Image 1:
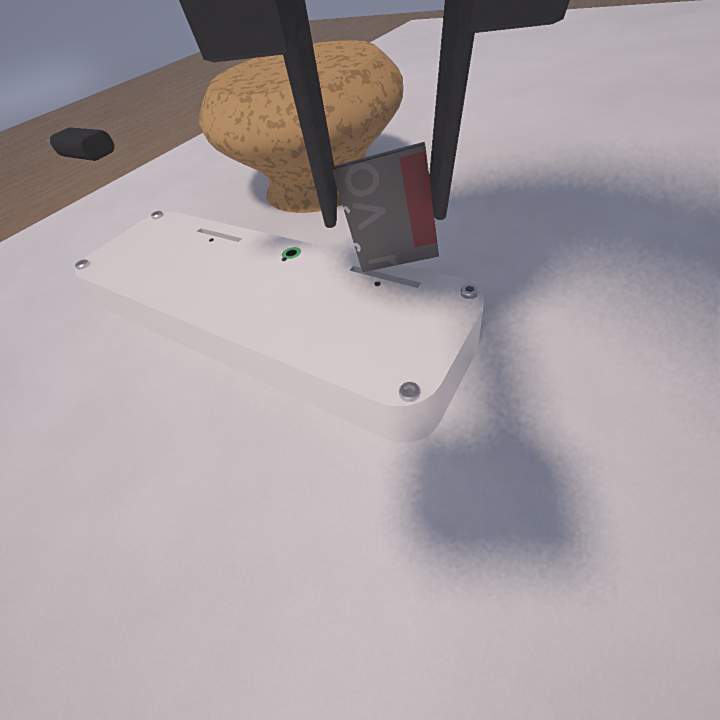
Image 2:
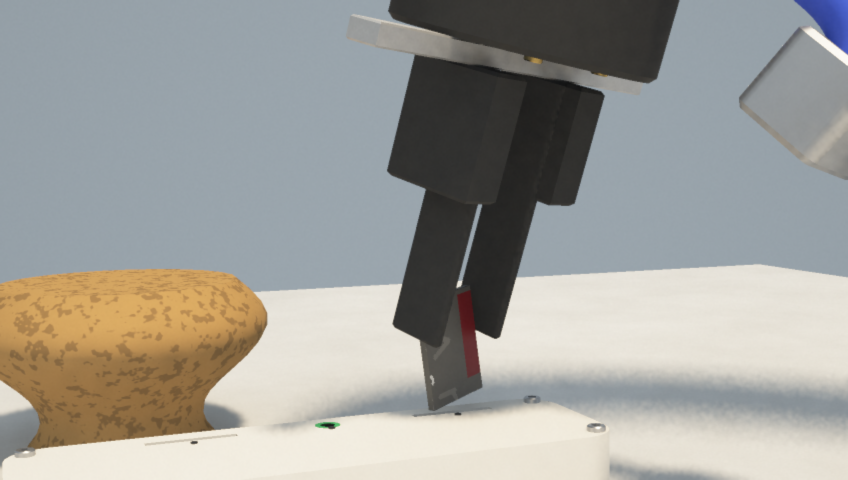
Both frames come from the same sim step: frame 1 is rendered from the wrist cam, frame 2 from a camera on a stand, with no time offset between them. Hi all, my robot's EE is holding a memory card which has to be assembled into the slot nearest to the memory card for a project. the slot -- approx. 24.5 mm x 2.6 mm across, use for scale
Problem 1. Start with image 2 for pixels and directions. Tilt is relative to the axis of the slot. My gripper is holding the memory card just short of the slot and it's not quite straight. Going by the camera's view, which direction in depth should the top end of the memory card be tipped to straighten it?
Away from the camera

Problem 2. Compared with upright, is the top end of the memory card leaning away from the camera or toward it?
toward

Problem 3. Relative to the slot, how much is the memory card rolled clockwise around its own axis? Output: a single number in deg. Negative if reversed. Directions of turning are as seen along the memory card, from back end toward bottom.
-30

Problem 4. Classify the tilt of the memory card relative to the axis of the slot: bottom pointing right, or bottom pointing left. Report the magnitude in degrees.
6° right

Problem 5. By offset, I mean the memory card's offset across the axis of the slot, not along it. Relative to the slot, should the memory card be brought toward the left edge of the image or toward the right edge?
It should be brought toward the left edge.

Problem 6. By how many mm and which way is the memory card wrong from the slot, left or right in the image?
1.3 mm right

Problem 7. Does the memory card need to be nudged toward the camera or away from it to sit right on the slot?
Toward it

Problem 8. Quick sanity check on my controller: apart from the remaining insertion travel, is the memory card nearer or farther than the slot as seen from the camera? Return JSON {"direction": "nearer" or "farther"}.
{"direction": "farther"}
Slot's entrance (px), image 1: (383, 276)
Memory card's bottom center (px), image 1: (399, 263)
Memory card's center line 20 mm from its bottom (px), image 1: (386, 201)
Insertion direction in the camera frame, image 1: [0.15, 0.64, 0.76]
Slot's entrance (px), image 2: (452, 411)
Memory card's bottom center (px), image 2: (456, 398)
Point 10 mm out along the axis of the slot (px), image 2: (451, 378)
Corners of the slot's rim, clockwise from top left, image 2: (411, 415), (488, 406), (492, 408), (414, 417)
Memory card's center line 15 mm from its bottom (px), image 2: (450, 349)
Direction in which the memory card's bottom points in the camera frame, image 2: [0.13, 0.98, 0.13]
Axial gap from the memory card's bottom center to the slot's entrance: 2.6 mm
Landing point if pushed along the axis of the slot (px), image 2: (456, 407)
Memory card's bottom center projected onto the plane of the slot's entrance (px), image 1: (400, 269)

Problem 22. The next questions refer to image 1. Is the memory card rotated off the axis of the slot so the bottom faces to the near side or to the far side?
Near side

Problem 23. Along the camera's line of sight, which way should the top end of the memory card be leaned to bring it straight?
Toward the camera
